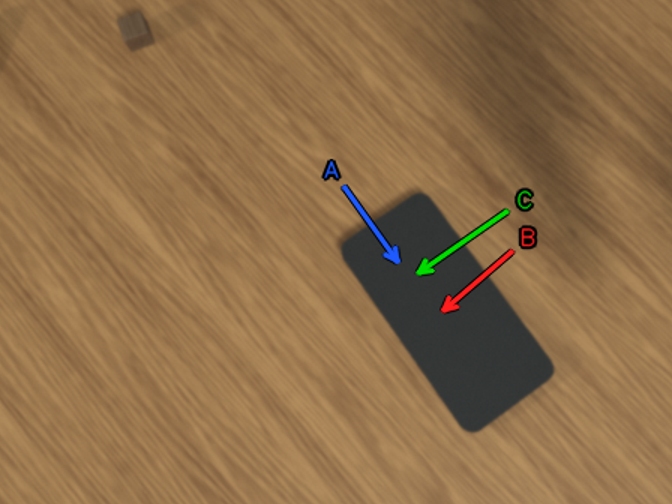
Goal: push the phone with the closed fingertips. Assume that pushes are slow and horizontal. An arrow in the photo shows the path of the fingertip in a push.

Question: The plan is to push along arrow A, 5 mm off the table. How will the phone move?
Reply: It slides along with almost no turn.
